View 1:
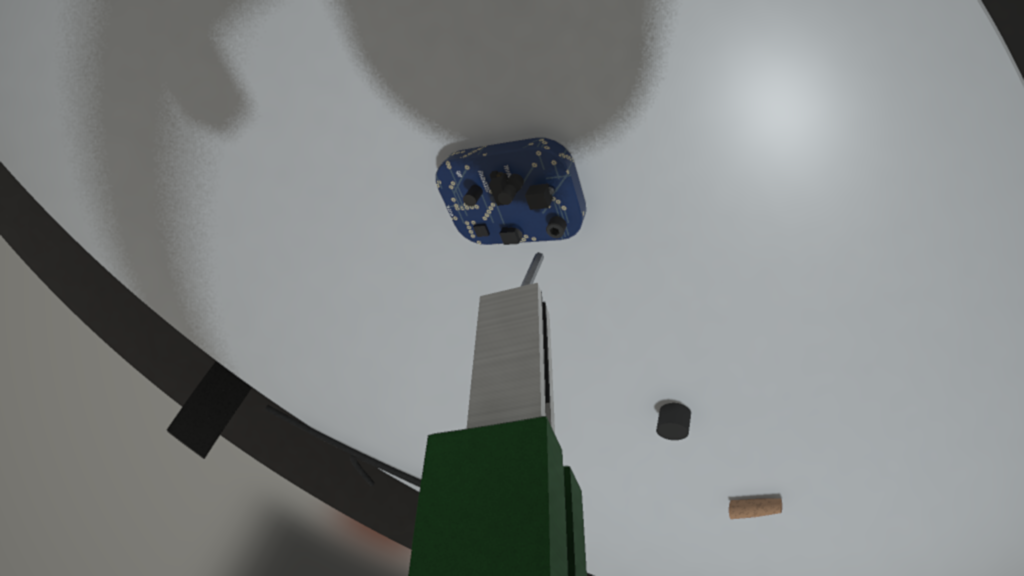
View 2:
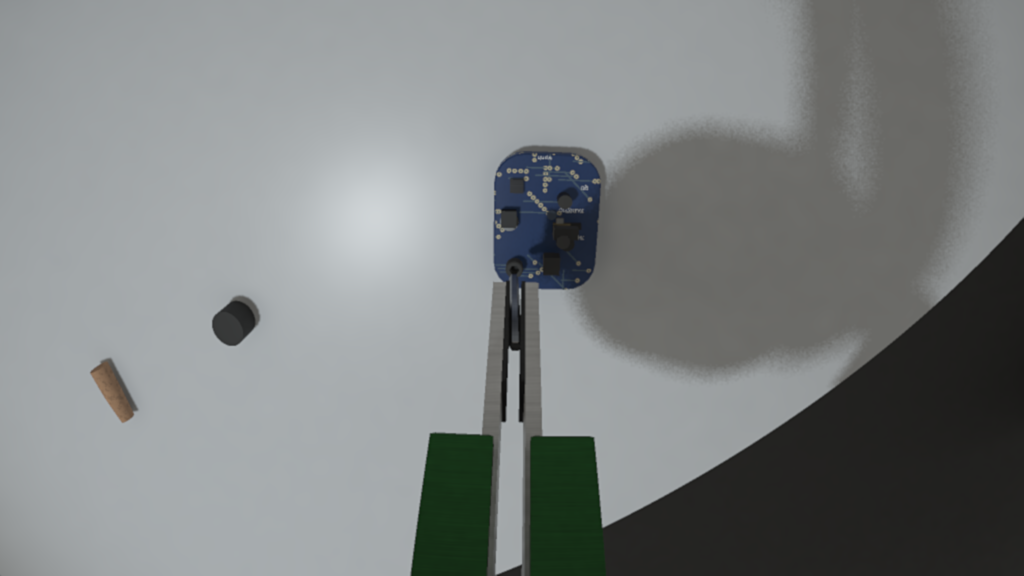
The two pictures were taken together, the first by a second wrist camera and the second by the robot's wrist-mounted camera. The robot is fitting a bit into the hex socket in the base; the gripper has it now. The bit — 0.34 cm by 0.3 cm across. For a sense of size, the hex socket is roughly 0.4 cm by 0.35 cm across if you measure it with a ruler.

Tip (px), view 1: [539, 255]
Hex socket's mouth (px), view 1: [554, 231]
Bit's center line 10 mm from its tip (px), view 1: [531, 273]
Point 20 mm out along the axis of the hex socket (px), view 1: [540, 266]
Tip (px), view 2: [513, 278]
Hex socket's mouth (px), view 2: [514, 270]
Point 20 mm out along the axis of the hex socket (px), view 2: [513, 289]
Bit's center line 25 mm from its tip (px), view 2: [514, 306]
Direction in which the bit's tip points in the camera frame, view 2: [0.00, -0.38, 0.93]
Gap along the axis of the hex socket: 13.8 mm
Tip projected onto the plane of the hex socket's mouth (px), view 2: [514, 265]
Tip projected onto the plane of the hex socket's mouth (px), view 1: [549, 232]

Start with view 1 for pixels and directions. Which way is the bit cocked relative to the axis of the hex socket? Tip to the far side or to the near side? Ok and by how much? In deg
Far side, 1°

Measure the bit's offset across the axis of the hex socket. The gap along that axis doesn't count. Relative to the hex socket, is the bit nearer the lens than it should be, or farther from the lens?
Farther

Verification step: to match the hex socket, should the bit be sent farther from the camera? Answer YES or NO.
NO
